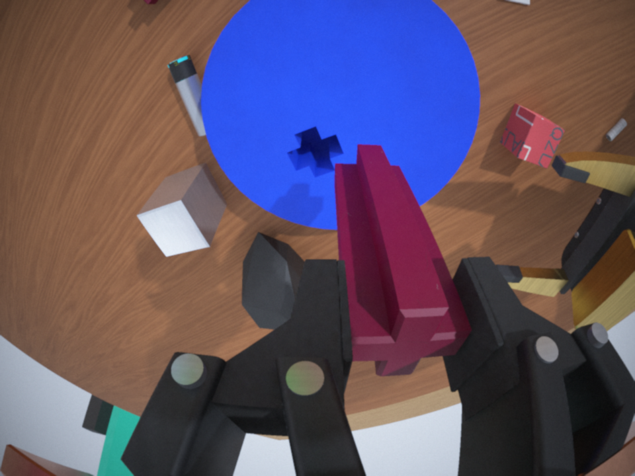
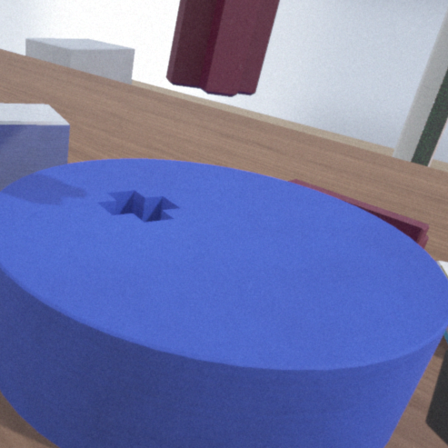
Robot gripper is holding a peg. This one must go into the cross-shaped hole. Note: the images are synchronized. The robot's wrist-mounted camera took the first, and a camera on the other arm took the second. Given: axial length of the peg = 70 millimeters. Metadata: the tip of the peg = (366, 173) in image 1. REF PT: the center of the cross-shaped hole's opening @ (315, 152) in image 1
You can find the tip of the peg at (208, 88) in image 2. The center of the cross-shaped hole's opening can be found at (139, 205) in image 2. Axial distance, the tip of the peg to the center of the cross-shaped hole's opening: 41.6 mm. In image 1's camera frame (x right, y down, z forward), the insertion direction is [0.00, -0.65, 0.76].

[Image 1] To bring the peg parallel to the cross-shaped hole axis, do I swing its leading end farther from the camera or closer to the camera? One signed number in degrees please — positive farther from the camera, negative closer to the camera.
-2.5
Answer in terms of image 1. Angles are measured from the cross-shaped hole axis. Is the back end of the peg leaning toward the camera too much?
Yes
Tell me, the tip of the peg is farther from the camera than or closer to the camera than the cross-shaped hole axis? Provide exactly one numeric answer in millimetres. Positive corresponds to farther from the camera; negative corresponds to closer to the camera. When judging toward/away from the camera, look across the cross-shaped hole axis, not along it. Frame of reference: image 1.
-8.0
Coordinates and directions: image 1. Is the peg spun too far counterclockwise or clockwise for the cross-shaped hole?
Clockwise
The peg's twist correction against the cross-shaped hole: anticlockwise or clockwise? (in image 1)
The twist correction is anticlockwise.
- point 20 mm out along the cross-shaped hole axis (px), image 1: (315, 171)
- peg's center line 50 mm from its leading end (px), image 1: (392, 273)
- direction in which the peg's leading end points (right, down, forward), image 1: [0.02, -0.62, 0.78]
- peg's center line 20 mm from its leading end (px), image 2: (227, 5)
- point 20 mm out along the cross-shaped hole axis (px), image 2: (147, 146)
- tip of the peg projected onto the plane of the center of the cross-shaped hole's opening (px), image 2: (182, 230)
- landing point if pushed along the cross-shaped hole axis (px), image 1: (353, 133)
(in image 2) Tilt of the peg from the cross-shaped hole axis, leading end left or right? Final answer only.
left
